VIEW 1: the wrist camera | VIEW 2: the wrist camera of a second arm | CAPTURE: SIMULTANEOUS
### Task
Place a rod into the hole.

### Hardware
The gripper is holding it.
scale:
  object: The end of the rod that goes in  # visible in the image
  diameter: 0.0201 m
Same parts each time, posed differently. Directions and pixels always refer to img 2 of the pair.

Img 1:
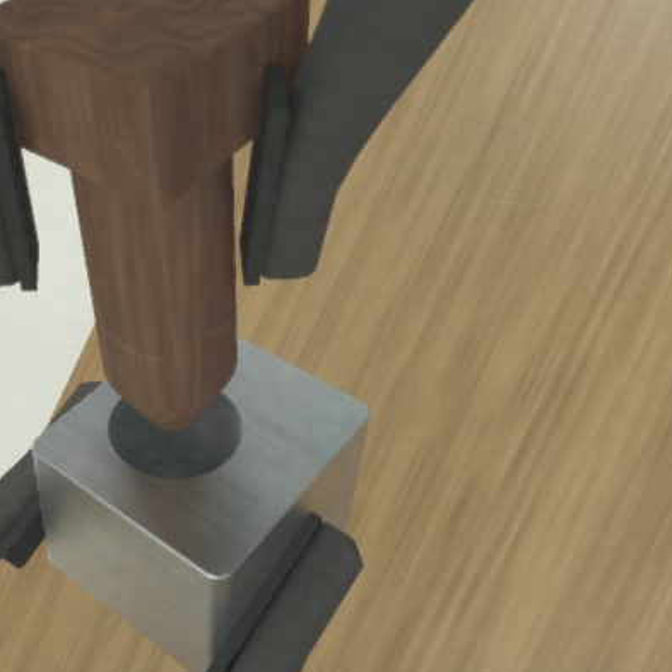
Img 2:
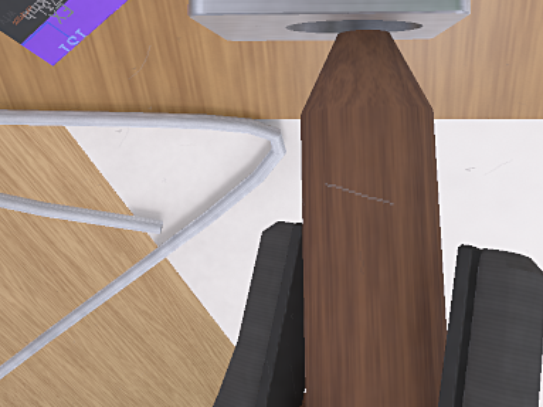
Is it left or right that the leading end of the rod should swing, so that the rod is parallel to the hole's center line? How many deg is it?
1 degree right

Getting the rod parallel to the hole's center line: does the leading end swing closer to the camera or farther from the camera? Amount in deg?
5 degrees closer

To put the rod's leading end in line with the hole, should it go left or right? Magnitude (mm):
1.5 mm left
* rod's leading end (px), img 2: [363, 34]
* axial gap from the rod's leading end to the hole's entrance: 0.9 mm

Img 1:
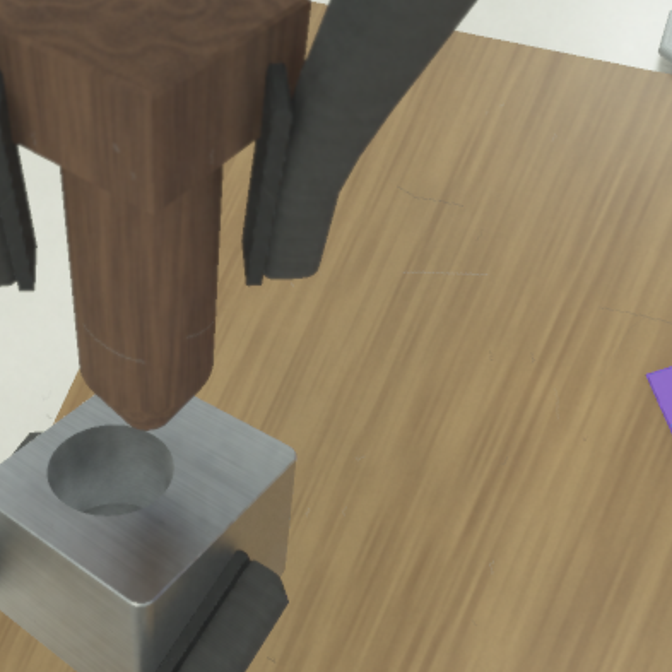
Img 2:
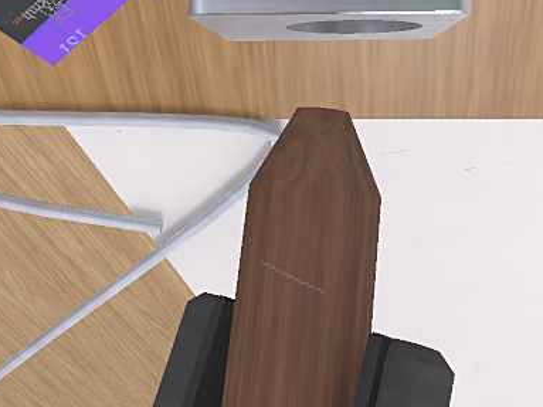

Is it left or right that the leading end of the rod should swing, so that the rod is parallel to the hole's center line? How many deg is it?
6 degrees left

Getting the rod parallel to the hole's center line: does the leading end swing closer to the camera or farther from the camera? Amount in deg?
7 degrees closer

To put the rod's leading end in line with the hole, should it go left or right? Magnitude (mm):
4.9 mm right
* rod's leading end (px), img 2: [323, 110]
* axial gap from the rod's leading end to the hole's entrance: 12.6 mm

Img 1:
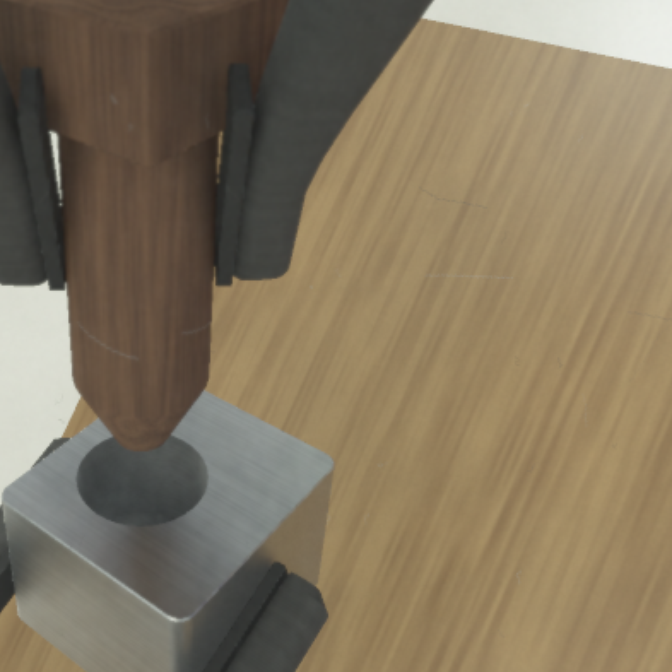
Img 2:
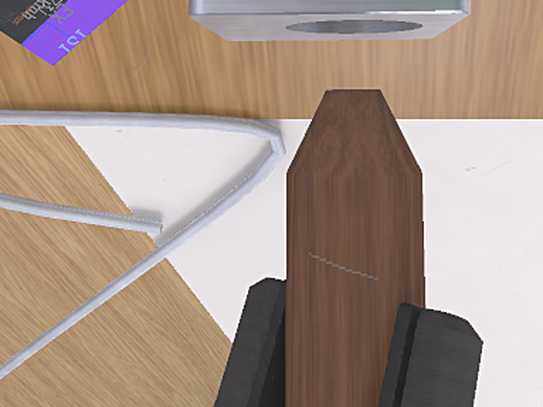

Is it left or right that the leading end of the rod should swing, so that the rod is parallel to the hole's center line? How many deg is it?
0 degrees

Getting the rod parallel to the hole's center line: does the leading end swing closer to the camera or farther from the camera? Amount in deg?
1 degree farther

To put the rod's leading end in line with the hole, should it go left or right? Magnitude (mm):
0.3 mm right
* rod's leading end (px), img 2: [353, 89]
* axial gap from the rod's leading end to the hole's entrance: 9.4 mm

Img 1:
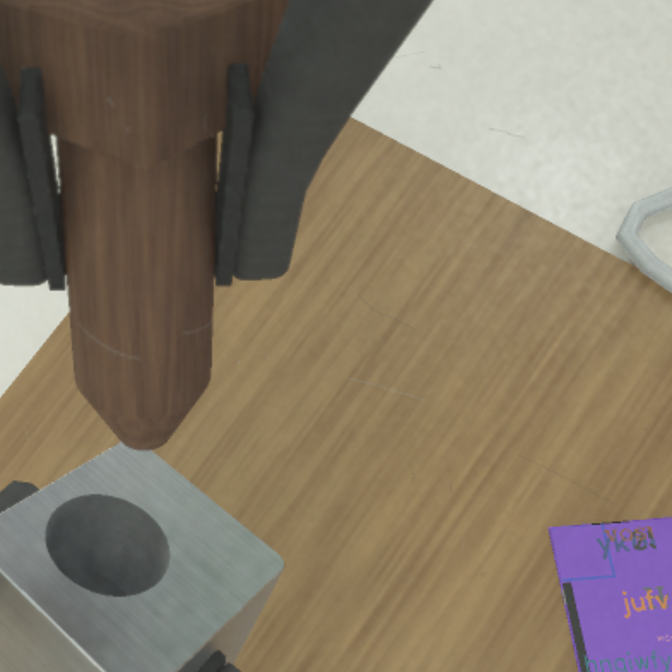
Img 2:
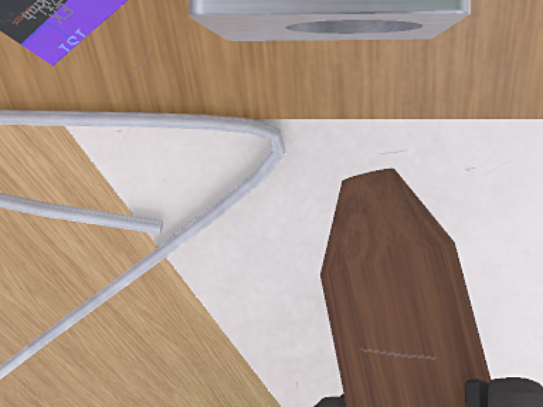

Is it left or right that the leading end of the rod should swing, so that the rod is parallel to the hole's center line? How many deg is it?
12 degrees right

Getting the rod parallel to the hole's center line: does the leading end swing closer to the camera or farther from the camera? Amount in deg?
11 degrees closer

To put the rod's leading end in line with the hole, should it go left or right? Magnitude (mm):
1.8 mm left
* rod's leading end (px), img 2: [368, 175]
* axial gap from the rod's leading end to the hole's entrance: 22.2 mm

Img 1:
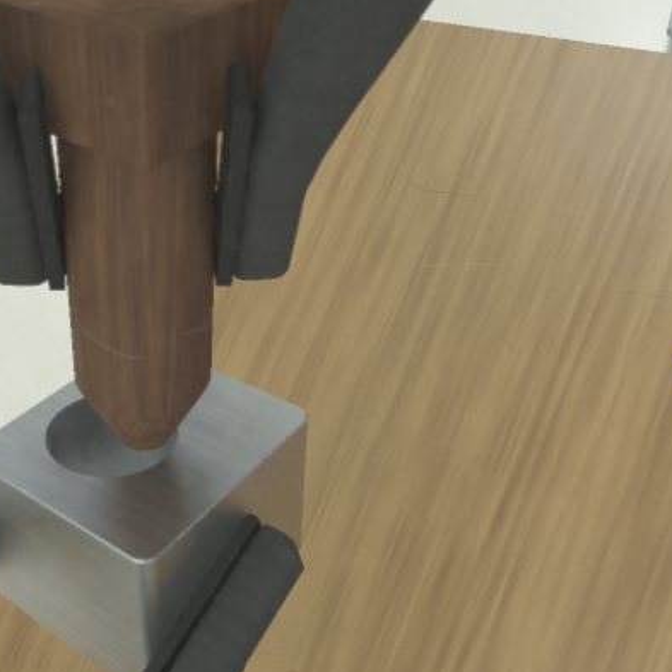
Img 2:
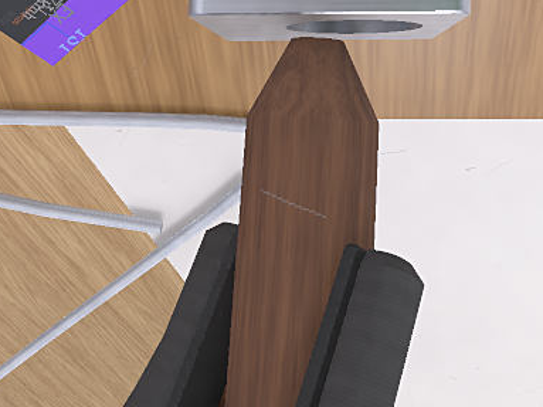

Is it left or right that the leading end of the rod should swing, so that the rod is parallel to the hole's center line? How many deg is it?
4 degrees left

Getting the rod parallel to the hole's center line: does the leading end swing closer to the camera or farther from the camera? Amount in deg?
2 degrees closer

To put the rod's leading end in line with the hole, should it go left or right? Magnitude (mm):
5.7 mm right
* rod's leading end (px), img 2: [317, 40]
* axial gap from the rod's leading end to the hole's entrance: 1.8 mm

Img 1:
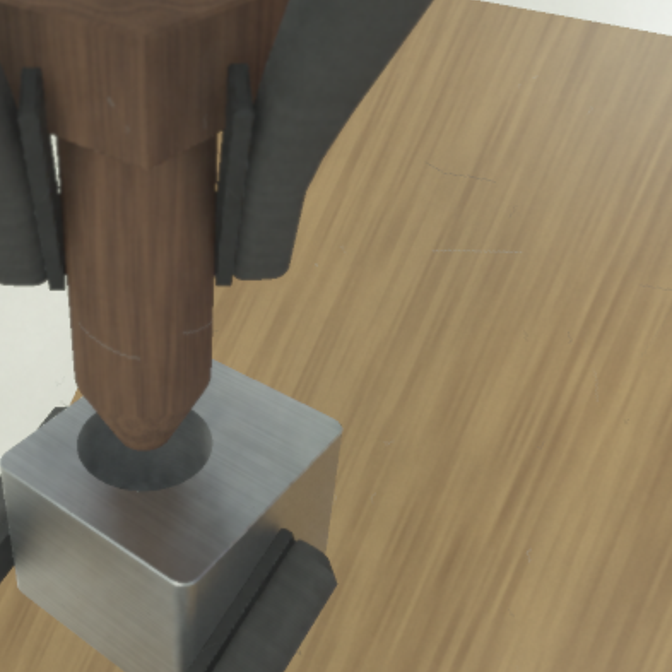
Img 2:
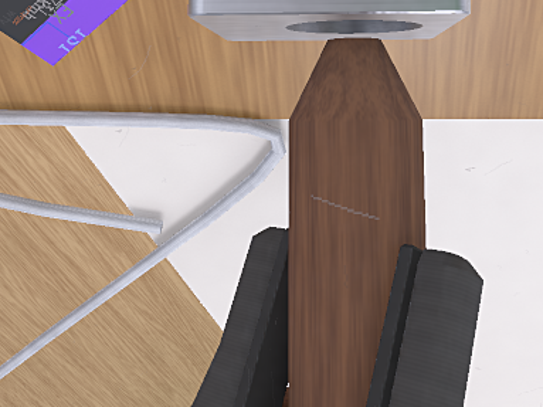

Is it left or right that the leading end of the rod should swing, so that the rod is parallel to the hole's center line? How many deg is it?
0 degrees

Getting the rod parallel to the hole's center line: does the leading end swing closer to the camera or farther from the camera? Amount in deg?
0 degrees

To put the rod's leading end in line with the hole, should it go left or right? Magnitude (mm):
0.0 mm
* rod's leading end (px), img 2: [354, 39]
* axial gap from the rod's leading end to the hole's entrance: 1.9 mm
